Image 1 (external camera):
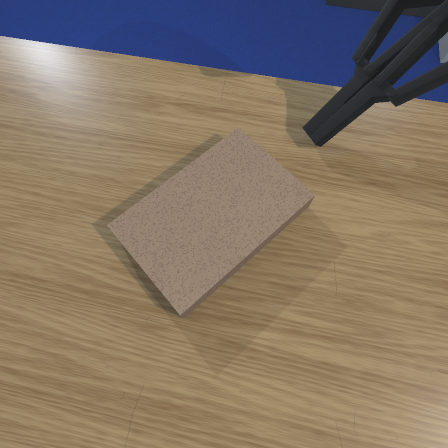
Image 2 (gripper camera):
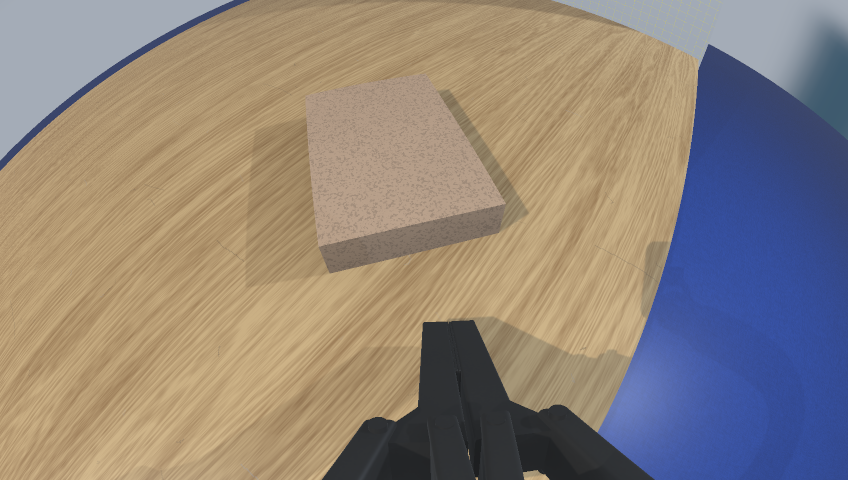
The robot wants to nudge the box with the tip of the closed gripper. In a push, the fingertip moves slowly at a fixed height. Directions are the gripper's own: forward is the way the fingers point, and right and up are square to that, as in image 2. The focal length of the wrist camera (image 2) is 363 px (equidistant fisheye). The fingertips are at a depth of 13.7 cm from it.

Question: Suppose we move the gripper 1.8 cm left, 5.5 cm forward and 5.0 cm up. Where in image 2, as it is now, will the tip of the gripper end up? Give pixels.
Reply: (401, 197)

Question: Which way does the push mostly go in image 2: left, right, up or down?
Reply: up

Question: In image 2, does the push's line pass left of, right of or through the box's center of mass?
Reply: Through it

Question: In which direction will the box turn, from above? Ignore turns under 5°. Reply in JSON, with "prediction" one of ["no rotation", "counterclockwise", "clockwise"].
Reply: {"prediction": "no rotation"}
